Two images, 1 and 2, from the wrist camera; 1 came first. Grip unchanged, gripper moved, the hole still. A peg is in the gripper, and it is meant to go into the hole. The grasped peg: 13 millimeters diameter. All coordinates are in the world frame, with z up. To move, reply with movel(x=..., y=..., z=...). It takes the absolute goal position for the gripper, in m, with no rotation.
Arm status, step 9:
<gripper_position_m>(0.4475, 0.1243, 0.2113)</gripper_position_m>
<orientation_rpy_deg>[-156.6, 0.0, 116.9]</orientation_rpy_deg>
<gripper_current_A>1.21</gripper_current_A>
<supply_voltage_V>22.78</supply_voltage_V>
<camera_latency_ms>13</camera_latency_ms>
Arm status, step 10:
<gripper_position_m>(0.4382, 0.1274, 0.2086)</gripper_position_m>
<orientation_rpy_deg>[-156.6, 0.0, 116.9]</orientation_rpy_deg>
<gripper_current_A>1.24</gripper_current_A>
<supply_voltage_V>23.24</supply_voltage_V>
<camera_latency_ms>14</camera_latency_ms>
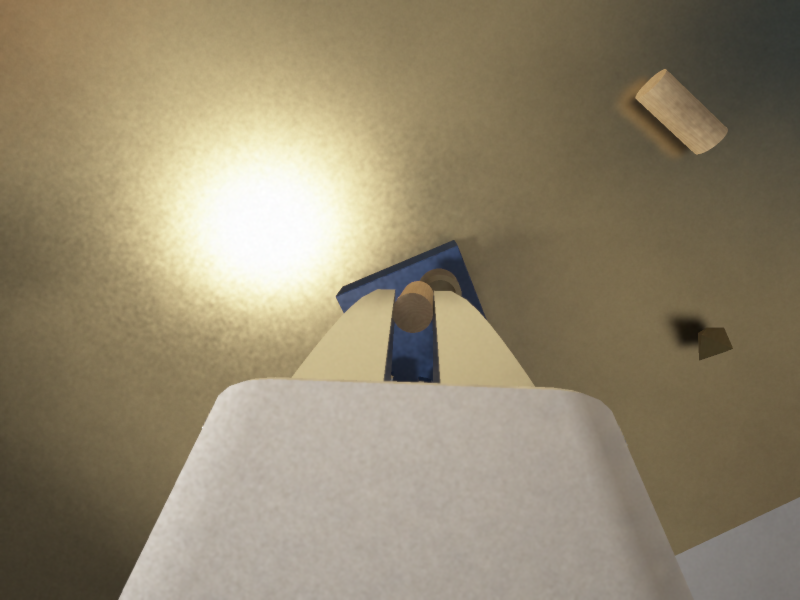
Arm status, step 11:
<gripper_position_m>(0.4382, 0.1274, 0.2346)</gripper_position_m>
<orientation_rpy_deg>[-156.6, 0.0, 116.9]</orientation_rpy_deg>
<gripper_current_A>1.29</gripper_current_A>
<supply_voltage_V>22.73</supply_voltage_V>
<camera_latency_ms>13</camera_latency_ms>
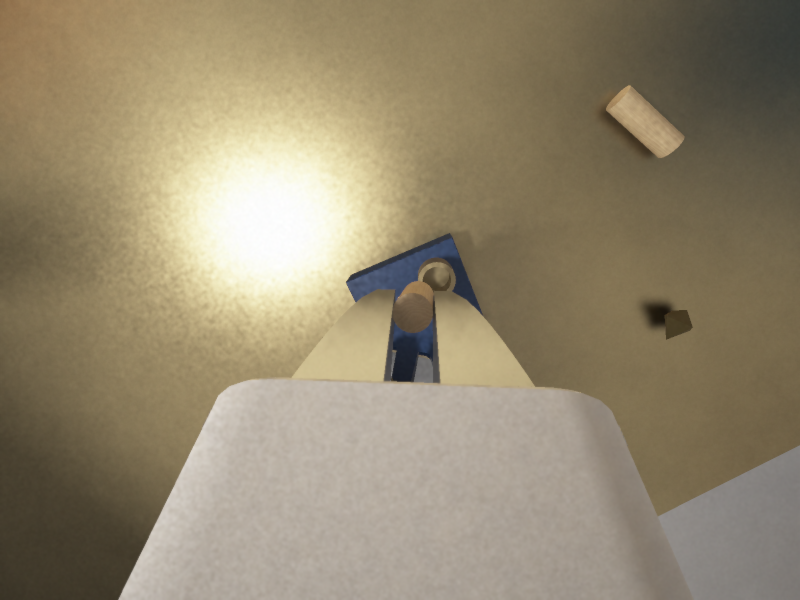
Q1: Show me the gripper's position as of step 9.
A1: (0.4475, 0.1243, 0.2113)
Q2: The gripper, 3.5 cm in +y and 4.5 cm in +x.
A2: movel(x=0.4832, y=0.1624, z=0.2346)
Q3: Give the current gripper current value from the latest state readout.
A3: 1.29 A
